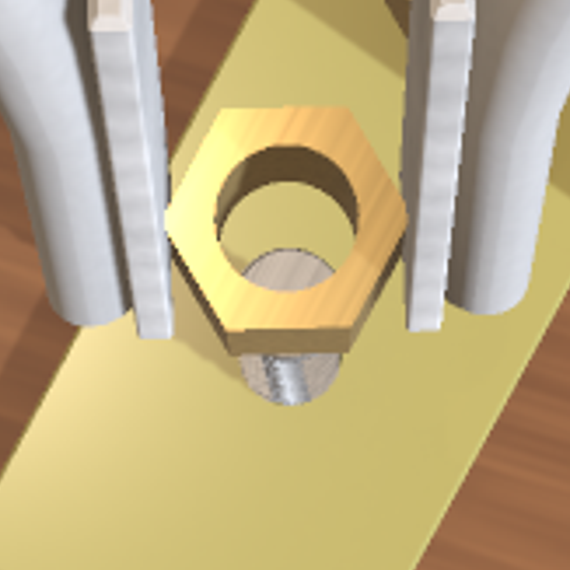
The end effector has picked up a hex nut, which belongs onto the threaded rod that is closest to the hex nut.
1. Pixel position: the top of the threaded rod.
(289, 303)
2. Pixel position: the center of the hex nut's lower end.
(287, 251)
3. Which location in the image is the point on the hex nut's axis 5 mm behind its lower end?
(286, 227)
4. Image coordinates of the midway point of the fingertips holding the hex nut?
(287, 257)
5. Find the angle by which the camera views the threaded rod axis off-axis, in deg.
15
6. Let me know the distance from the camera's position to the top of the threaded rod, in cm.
14.2 cm
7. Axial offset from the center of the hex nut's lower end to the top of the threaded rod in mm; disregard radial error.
Unclear from nearly end-on: roughly 10 to 26 mm. A side view would help.
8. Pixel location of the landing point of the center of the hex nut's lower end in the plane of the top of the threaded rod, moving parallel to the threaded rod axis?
(288, 304)
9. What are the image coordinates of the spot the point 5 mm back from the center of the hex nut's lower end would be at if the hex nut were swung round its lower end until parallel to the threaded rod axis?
(286, 227)
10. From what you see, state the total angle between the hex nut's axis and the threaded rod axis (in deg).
0
